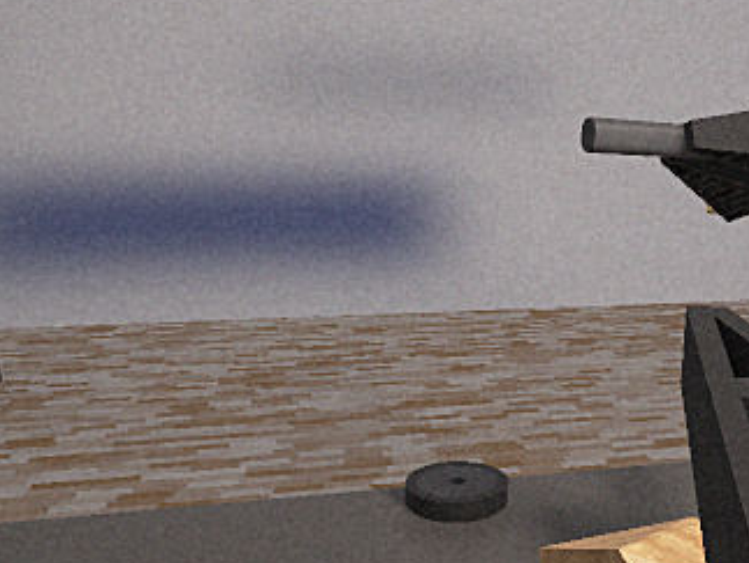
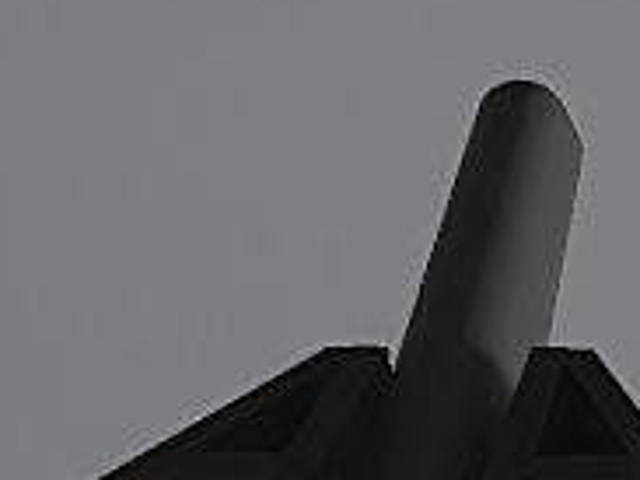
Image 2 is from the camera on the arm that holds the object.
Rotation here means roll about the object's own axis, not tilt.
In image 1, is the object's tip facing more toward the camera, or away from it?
toward
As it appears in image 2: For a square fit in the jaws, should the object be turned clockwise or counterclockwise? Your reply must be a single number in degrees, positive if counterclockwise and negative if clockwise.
-21
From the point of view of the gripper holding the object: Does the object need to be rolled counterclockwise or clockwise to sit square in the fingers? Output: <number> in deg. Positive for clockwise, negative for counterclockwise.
+21
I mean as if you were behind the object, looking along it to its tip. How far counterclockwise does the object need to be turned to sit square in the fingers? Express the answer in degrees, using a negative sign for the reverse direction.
-21
